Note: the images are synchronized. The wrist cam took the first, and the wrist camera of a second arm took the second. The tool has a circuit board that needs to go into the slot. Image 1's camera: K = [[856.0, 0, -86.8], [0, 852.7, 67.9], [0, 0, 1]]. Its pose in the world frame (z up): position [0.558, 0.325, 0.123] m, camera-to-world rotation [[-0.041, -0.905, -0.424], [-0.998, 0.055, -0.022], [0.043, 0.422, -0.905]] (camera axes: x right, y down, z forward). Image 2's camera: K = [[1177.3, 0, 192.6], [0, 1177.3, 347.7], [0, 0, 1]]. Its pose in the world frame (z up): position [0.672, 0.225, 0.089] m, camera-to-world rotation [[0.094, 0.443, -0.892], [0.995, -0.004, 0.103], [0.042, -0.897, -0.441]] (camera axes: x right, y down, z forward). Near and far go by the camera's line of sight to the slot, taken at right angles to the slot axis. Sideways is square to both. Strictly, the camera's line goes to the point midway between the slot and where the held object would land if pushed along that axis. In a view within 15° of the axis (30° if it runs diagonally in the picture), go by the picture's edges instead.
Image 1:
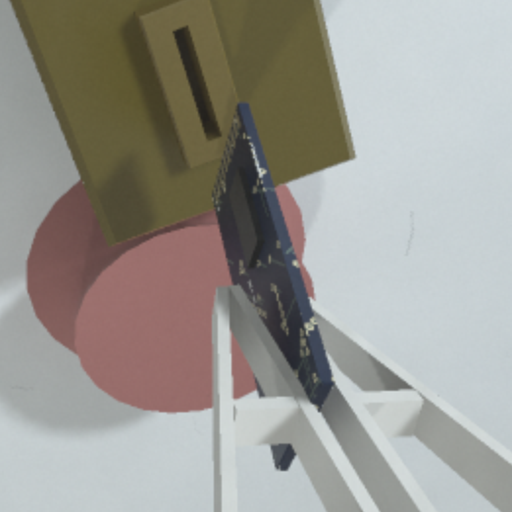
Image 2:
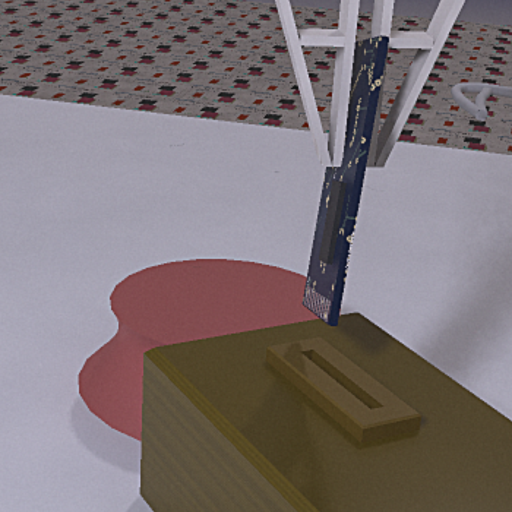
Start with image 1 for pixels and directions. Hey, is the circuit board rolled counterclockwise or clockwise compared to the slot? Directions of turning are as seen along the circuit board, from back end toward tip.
Clockwise
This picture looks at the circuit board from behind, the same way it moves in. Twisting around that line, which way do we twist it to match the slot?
Counterclockwise.
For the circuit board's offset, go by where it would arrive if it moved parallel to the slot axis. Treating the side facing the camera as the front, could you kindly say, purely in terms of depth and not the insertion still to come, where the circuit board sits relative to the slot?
Behind it
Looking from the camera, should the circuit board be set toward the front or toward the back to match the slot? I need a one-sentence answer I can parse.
It should be set toward the front.
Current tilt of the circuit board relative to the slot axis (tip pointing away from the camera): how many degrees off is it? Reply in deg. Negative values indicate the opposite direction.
-7.3
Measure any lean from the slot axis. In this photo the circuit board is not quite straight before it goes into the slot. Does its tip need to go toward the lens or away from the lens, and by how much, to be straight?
Away from the lens, 7.3°
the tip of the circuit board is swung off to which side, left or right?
right
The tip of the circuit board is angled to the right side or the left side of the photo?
It is angled to the right side.
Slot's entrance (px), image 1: (197, 85)
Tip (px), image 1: (228, 150)
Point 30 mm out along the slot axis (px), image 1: (271, 178)
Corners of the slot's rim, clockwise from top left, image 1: (172, 31), (187, 25), (221, 136), (207, 141)
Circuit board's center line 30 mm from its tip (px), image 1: (269, 302)
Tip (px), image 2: (318, 315)
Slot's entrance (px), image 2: (340, 378)
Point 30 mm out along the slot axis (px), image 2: (358, 218)
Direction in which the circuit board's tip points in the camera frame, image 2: [-0.16, 0.97, 0.18]
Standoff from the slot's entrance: 8.5 mm
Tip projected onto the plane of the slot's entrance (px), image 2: (314, 357)
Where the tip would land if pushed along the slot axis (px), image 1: (210, 126)
